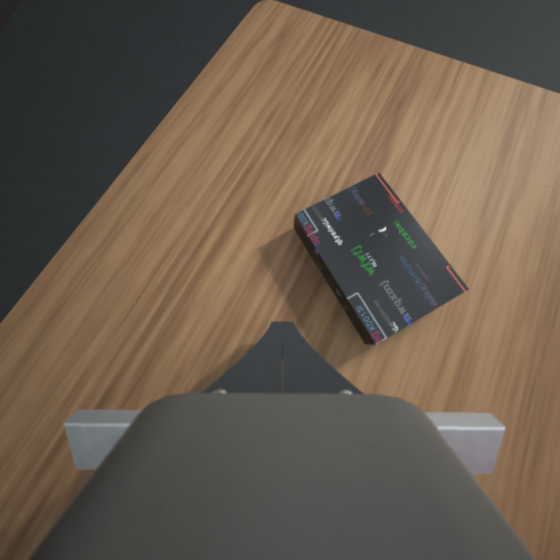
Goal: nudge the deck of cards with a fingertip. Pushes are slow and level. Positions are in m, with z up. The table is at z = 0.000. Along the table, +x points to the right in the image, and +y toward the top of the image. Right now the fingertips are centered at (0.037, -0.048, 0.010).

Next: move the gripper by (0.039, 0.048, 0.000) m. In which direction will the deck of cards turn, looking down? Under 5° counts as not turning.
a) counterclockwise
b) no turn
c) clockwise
c

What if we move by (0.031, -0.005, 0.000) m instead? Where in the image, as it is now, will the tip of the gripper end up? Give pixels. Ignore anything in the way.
(336, 341)
